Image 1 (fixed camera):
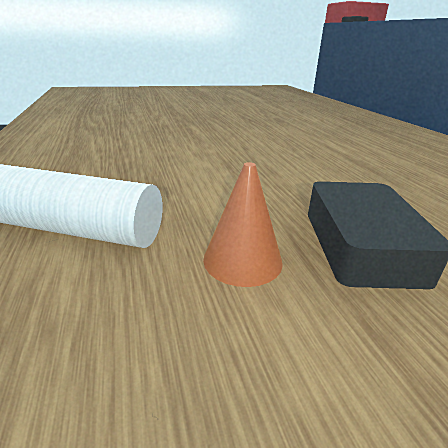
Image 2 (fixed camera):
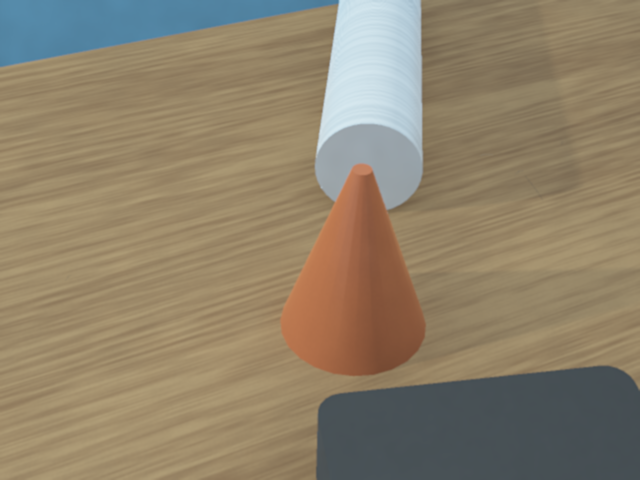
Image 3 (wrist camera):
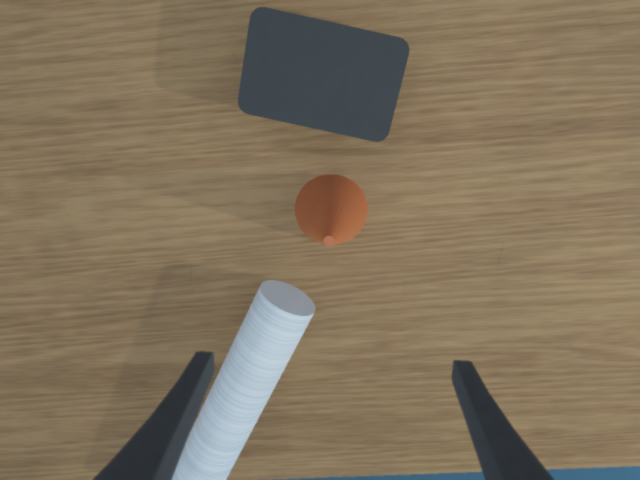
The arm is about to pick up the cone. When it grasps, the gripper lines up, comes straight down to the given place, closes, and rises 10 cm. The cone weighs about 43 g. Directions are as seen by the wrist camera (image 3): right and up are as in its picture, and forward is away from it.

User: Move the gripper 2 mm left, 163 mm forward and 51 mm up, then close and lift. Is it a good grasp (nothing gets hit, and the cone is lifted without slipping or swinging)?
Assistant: Yes

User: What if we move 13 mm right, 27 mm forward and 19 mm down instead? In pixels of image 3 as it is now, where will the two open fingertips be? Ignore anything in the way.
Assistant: (264, 396) and (468, 403)

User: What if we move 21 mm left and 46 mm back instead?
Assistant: (72, 413) and (411, 427)

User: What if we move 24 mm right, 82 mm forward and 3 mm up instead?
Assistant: (302, 313) and (457, 318)

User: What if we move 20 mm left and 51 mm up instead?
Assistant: (149, 196) and (386, 202)

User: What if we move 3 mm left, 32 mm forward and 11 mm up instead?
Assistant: (224, 311) and (421, 317)

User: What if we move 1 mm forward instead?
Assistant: (214, 359) and (451, 367)
